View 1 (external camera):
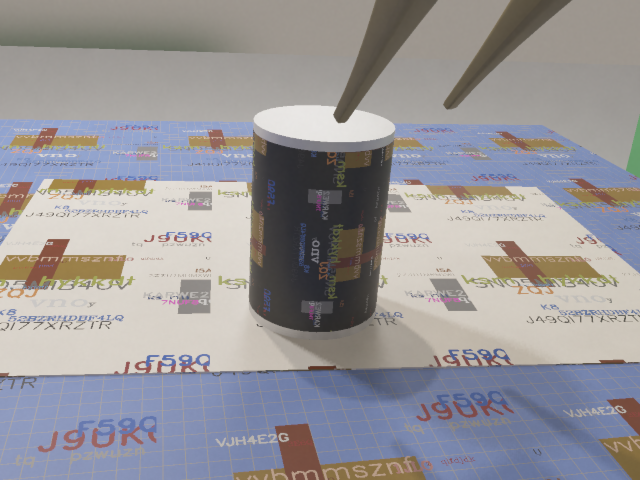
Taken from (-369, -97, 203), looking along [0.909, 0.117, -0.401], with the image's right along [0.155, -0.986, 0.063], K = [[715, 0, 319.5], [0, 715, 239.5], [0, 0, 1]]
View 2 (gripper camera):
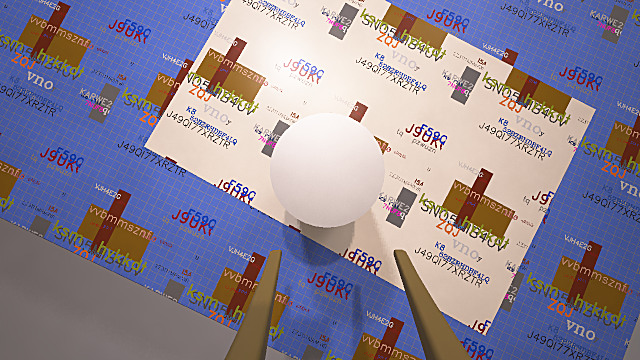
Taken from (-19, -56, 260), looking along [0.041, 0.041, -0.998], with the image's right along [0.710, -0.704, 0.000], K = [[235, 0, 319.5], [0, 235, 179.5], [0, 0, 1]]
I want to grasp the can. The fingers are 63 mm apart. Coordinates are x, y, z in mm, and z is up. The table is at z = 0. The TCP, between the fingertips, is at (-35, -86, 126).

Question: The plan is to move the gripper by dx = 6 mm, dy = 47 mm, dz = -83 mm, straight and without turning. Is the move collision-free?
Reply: No
